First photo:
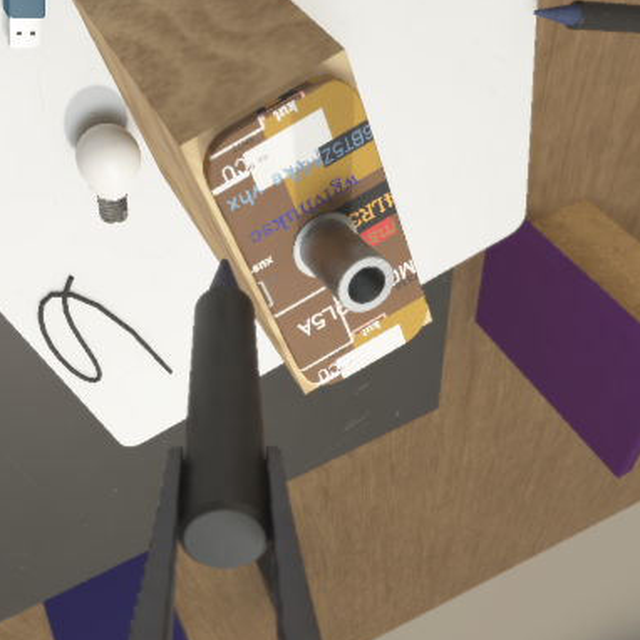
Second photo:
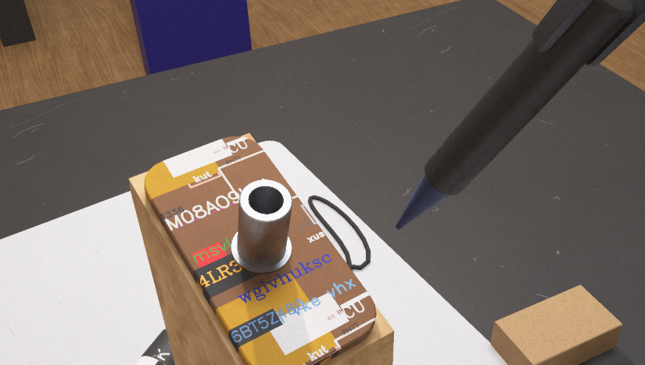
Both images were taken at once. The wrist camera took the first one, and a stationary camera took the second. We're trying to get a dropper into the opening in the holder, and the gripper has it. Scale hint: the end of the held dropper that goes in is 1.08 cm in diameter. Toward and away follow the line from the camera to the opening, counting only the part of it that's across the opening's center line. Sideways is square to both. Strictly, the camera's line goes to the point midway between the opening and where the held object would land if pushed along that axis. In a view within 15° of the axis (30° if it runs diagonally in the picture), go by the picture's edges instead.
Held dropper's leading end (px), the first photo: [224, 262]
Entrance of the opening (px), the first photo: [366, 285]
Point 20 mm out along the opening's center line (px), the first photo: [400, 318]
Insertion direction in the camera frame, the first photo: [-0.30, -0.55, 0.78]
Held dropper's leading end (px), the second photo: [398, 226]
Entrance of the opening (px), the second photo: [266, 199]
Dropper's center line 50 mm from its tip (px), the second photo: [484, 131]
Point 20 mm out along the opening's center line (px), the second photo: [269, 161]
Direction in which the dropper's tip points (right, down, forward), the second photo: [-0.41, 0.58, 0.71]
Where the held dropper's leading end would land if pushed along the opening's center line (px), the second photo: [398, 227]
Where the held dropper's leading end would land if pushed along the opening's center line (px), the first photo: [223, 261]

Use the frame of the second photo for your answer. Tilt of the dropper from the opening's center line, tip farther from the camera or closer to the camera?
Closer

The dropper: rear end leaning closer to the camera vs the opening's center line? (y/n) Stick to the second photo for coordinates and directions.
No

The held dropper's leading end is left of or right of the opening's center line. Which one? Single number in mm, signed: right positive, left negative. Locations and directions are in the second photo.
44.7

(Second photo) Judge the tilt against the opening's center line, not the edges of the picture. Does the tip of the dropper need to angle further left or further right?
Further right

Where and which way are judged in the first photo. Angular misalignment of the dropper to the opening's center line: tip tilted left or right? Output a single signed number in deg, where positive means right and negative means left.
12.4

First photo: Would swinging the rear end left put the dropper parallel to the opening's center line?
No
